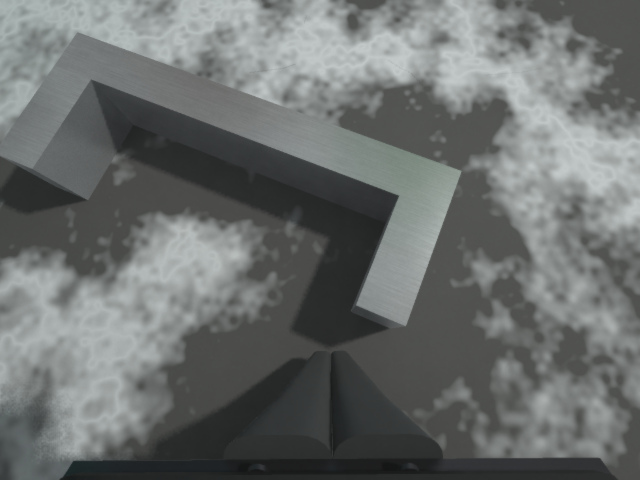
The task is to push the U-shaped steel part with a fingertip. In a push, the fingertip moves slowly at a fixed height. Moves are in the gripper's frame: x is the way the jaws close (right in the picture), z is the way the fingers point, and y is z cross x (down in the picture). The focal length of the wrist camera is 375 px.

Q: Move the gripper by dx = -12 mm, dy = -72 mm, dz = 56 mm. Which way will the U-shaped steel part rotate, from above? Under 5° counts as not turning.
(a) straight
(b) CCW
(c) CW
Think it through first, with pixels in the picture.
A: The push goes from (330, 364) to (297, 135).
In the picture, it goes mostly up.
The center of mass is at (244, 157). Projected to the push's height, it's at (248, 166).
The push's line passes right of the center of mass.
Pushing up, right of the center of mass, turns it counterclockwise.
Answer: b
